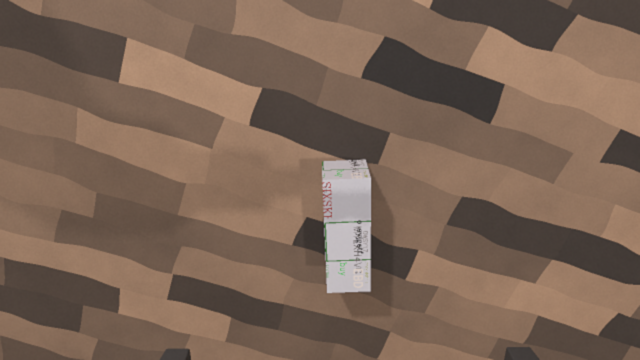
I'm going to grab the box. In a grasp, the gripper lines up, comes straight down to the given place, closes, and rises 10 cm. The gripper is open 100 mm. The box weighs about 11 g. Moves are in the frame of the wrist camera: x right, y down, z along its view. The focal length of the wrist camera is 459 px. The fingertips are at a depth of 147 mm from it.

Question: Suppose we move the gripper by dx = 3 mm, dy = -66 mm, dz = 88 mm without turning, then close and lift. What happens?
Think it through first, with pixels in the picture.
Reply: Open fingertips: (246, 163) and (442, 163)
Their height above the table: 17 mm
Way in: clear.
The fingers overlap it by 9 mm from their tips.
They meet a corner or a slope.
That's too steep for friction to hold.
Answer: It slips out as the fingers close.

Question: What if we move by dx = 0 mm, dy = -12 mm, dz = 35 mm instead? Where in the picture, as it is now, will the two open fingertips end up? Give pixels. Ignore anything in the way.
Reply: (216, 296) and (469, 295)

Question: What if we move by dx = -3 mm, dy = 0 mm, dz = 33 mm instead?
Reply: (208, 327) and (464, 326)

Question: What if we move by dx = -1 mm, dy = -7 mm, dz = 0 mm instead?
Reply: (187, 338) and (500, 336)
